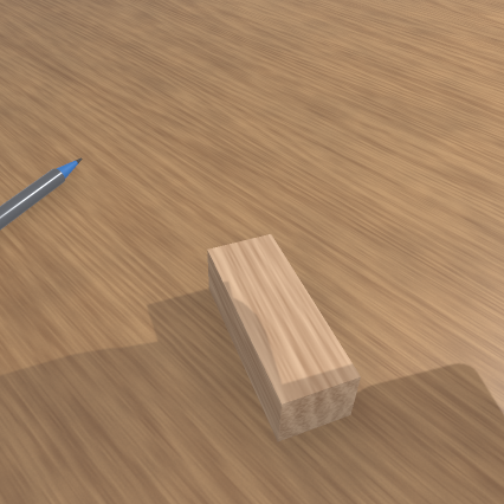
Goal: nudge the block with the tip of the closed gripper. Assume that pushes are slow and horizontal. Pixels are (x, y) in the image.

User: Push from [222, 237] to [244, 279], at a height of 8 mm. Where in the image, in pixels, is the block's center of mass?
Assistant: [273, 326]

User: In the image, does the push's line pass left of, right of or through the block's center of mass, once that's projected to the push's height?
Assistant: Through it

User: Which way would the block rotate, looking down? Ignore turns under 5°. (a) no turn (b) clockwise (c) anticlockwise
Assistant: a
